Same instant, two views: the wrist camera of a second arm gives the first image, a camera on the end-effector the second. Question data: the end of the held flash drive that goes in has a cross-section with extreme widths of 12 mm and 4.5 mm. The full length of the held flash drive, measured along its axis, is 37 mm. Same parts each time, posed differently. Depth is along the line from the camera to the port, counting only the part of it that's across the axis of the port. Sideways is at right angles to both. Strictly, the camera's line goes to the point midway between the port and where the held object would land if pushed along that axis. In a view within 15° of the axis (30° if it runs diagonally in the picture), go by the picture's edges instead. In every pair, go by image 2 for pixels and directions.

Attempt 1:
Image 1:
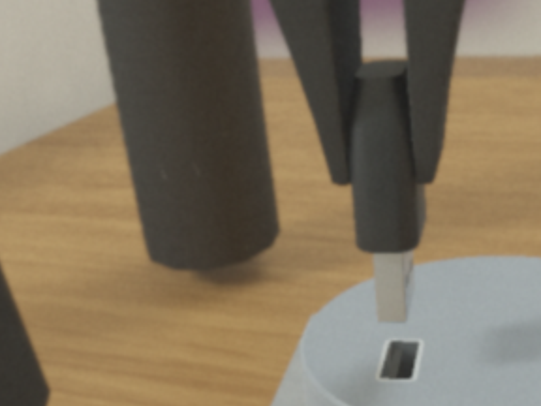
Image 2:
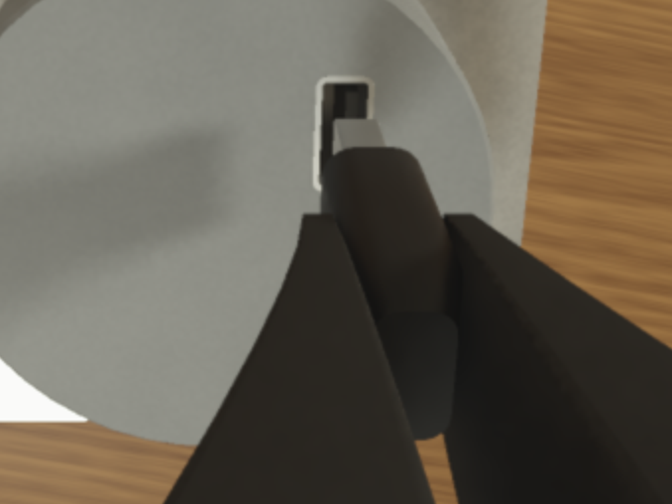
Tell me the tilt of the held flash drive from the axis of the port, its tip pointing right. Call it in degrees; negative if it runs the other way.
0
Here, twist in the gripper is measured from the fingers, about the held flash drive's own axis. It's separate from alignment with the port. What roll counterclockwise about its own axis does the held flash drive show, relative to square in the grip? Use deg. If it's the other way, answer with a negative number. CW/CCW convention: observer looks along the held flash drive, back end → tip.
0
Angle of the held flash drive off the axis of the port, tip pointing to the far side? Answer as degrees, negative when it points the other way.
0
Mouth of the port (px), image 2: (343, 135)
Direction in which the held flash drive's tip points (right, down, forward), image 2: [0.00, -0.36, 0.93]

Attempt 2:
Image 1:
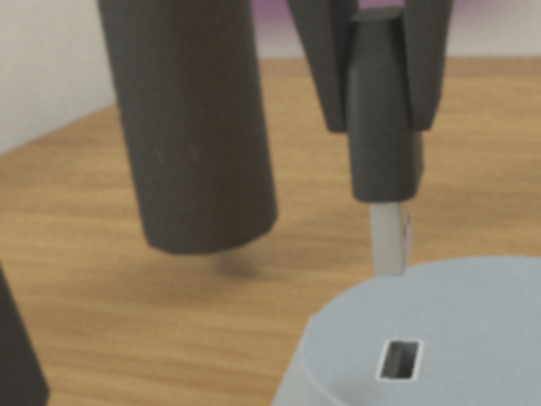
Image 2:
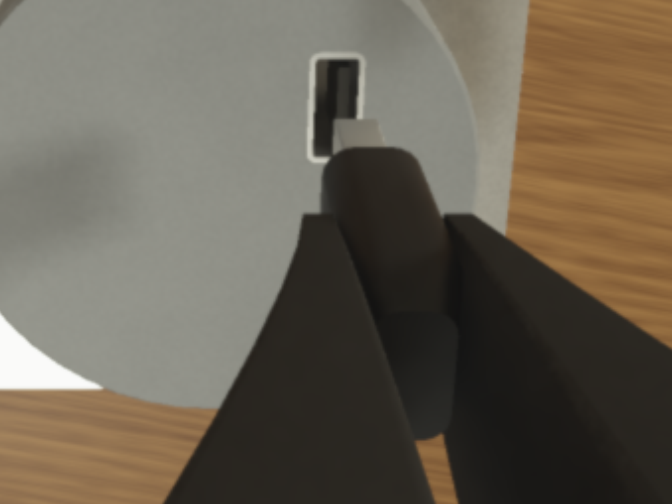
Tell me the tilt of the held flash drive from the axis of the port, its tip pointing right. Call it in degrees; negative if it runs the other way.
0
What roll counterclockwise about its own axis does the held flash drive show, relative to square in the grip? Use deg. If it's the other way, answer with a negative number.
0
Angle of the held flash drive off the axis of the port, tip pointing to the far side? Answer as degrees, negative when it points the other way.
0
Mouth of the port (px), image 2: (335, 108)
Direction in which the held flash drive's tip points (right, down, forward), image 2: [0.00, -0.36, 0.93]

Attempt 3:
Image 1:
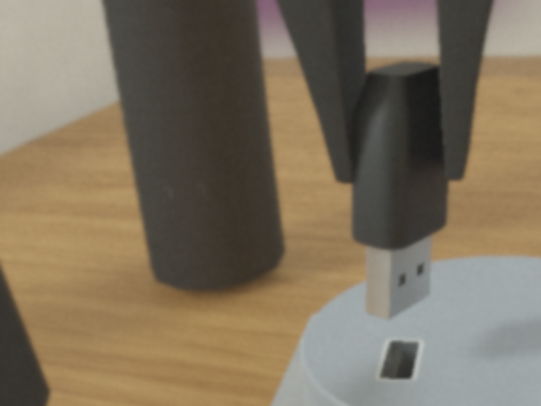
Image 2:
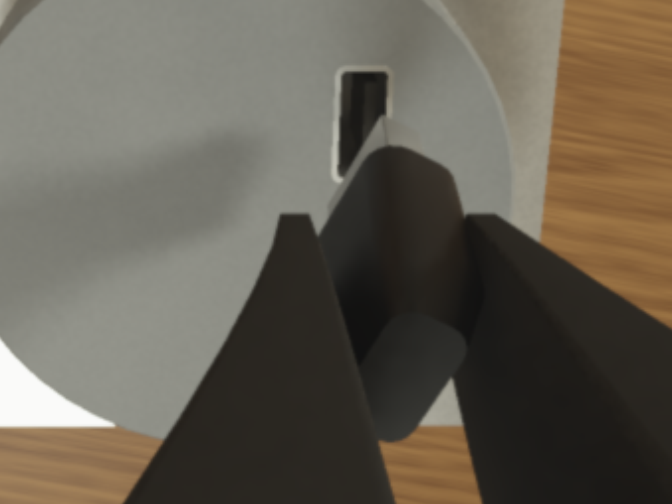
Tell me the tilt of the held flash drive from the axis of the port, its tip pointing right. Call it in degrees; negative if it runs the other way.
5
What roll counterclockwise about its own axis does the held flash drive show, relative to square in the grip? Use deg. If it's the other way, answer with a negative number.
-26
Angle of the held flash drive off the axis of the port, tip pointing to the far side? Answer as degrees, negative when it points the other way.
-1
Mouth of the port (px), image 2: (362, 125)
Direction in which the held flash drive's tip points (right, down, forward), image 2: [0.08, -0.37, 0.93]

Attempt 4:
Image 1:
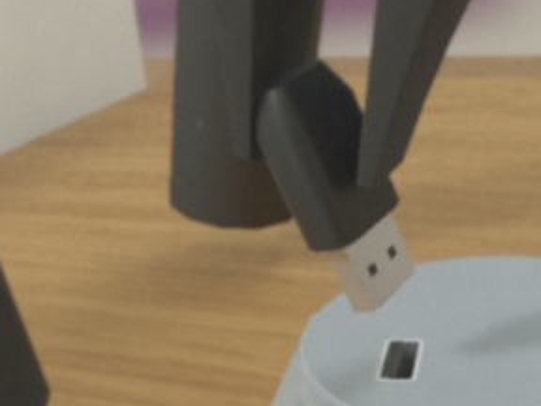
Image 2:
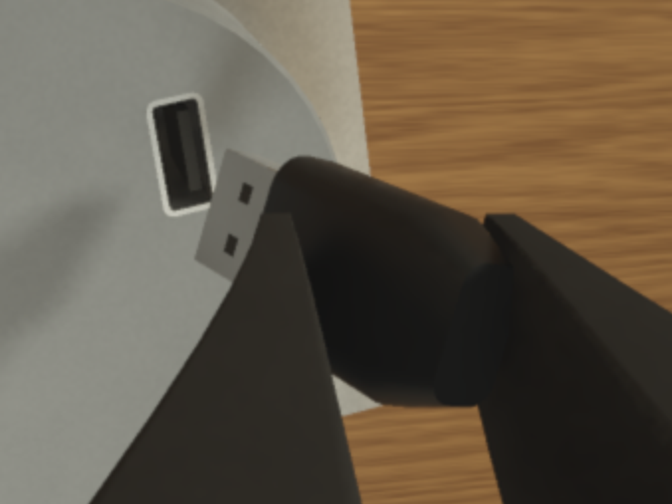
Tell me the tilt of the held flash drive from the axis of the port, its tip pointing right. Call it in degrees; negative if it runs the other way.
-18
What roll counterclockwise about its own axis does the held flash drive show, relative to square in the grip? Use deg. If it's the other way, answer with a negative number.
-18
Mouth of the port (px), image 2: (183, 155)
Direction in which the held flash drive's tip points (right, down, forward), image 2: [-0.50, -0.19, 0.84]
